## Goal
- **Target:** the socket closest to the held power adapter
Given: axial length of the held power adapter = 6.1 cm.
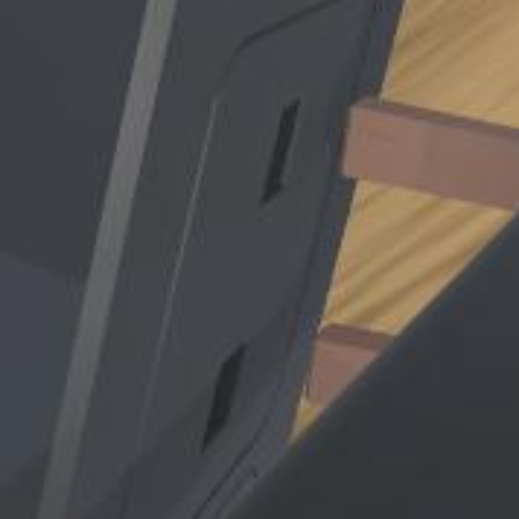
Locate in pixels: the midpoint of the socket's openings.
(253, 275)
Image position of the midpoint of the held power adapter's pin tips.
(330, 250)
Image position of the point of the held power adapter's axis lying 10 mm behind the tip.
(441, 273)
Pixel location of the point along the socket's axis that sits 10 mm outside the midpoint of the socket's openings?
(374, 310)
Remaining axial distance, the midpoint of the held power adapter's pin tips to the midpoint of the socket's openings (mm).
3.1 mm
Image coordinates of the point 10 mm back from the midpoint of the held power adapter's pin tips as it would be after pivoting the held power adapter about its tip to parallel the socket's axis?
(439, 282)
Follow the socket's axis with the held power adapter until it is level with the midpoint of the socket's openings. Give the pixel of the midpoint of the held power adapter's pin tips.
(297, 240)
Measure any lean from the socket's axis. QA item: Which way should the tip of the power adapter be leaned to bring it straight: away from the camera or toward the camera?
The tip should be leaned 2° toward the camera.
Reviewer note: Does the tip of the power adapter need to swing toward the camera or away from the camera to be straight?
The tip needs to swing 2° toward the camera.
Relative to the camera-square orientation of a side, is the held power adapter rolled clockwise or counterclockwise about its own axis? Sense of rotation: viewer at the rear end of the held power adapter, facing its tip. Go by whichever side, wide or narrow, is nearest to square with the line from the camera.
counterclockwise
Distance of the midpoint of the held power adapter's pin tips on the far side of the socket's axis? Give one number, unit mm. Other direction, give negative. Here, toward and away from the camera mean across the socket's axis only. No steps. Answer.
10.5
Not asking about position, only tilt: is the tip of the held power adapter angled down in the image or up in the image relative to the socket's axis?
down
